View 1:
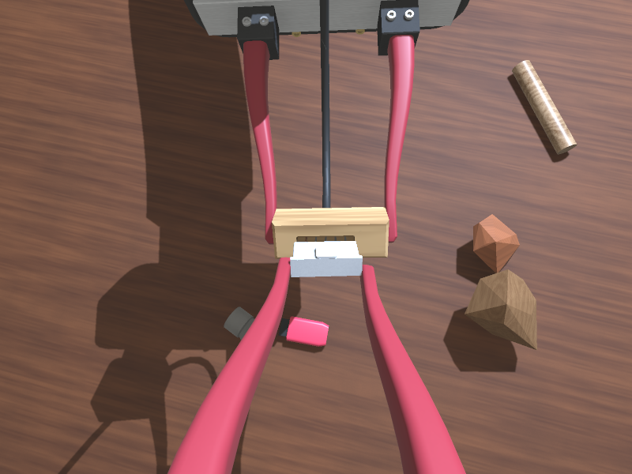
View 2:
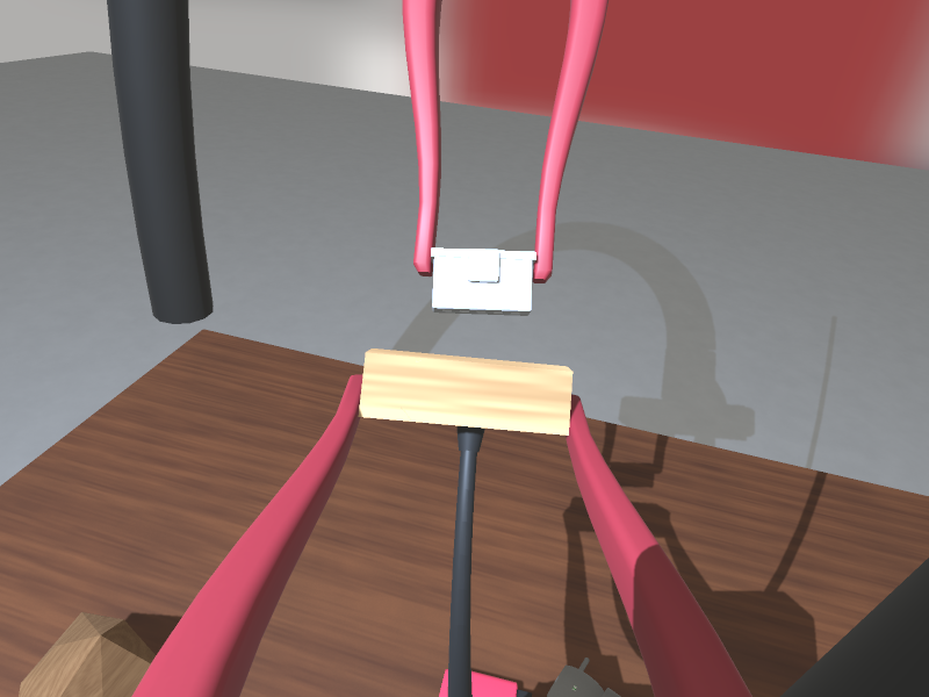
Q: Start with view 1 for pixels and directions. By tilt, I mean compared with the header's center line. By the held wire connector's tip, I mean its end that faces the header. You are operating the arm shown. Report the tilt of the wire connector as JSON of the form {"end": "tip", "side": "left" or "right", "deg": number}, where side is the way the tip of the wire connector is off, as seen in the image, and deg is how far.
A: {"end": "tip", "side": "left", "deg": 3.3}

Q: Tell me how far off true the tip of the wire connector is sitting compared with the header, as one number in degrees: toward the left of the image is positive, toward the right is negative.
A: 3.3°

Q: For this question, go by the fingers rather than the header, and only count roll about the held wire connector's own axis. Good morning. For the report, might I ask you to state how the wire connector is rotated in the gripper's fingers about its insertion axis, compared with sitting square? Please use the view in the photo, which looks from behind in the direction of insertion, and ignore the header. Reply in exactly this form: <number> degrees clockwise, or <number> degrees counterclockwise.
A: 6.0 degrees counterclockwise

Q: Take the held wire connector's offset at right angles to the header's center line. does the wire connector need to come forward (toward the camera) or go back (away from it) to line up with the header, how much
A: back, 3.5 mm
